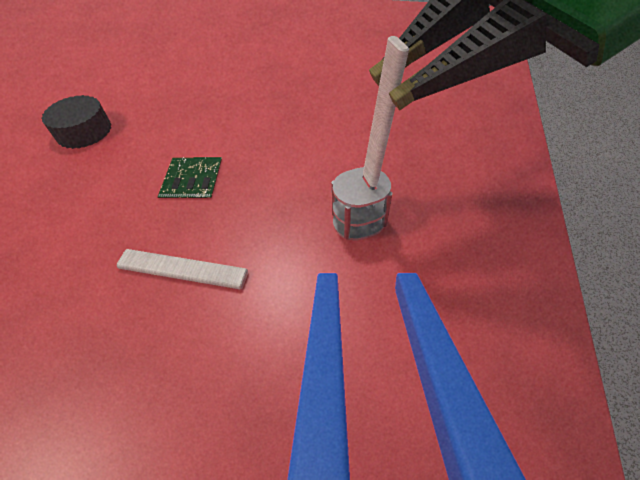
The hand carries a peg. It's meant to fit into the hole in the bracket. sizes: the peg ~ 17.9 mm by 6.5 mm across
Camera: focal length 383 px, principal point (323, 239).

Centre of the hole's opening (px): (369, 181)
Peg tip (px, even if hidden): (369, 179)
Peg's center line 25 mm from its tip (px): (375, 154)
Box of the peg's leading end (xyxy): [364, 173, 376, 187]
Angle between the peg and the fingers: 57°
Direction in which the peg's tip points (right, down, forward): [-0.06, 0.63, 0.78]
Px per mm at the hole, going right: 1.3
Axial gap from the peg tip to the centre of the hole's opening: 2.0 mm
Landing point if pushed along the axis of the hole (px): (369, 181)
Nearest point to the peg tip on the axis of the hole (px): (370, 180)
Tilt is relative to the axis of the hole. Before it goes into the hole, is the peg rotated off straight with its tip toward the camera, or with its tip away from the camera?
It's rotated with its tip toward the camera.
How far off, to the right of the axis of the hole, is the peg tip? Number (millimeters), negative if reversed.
0.0
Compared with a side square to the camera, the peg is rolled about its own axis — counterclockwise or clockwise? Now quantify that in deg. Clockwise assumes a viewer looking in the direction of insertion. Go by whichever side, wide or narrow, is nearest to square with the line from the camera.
Counterclockwise, 33°
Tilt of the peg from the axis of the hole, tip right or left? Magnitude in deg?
Left, 5°
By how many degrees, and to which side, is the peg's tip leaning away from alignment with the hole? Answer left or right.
5 degrees, left
